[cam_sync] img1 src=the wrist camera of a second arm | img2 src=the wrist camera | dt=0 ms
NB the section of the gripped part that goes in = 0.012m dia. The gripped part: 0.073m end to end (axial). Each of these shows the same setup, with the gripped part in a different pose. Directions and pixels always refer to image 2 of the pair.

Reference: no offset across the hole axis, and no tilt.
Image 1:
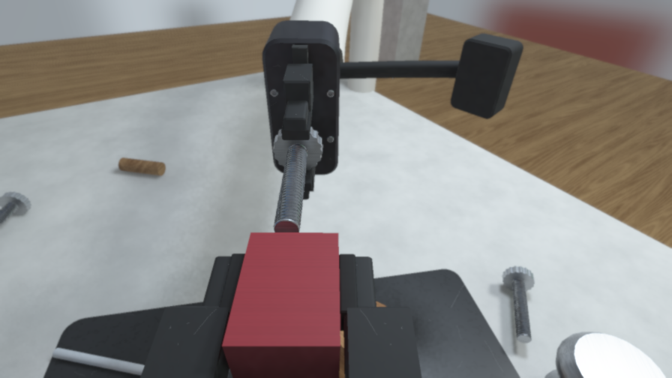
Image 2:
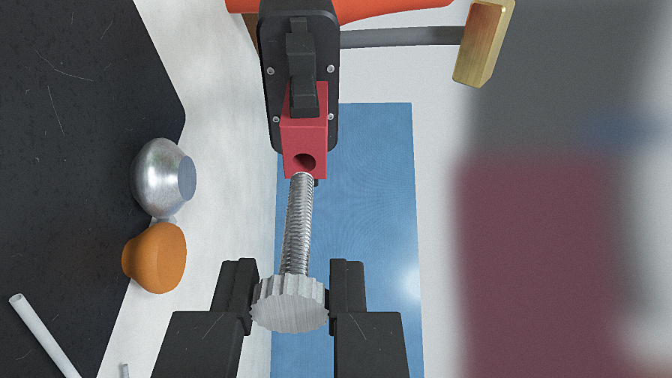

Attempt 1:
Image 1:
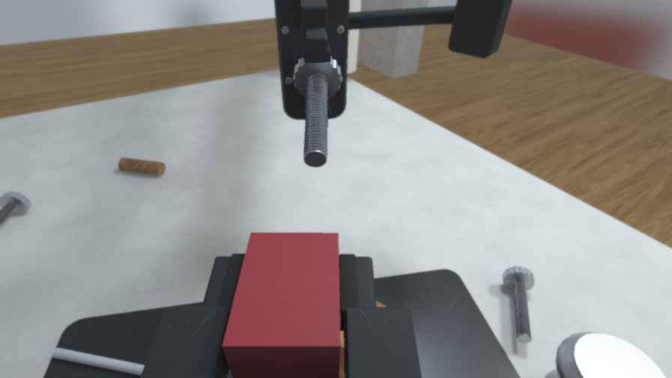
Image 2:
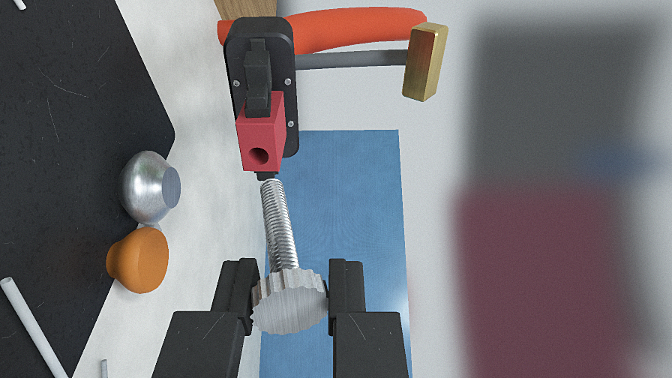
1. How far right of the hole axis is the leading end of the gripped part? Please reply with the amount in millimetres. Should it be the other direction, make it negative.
11

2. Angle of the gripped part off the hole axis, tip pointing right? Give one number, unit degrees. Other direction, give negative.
-13

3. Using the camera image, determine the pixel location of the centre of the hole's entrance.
x=258, y=156

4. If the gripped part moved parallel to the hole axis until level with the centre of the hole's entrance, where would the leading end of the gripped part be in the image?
x=281, y=140

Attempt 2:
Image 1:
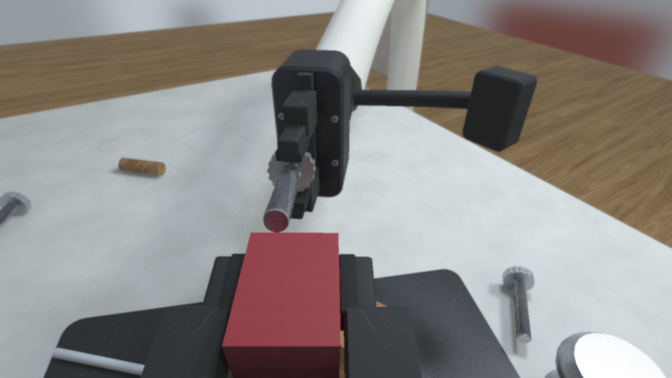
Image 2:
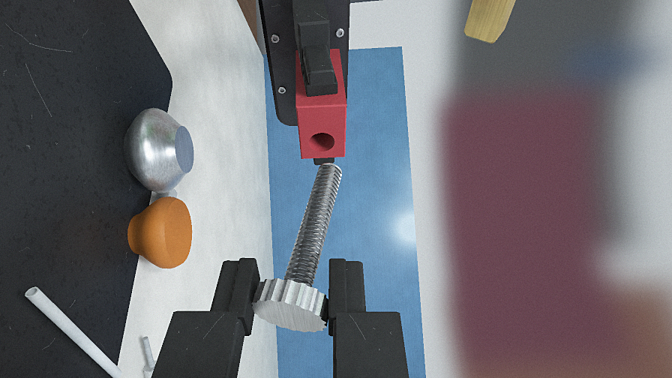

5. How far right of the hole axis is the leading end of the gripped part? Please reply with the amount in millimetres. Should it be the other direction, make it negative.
3

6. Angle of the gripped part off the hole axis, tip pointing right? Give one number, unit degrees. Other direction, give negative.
15

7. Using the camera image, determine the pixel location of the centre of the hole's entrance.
x=321, y=142

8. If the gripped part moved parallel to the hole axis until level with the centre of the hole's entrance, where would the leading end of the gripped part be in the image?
x=328, y=148
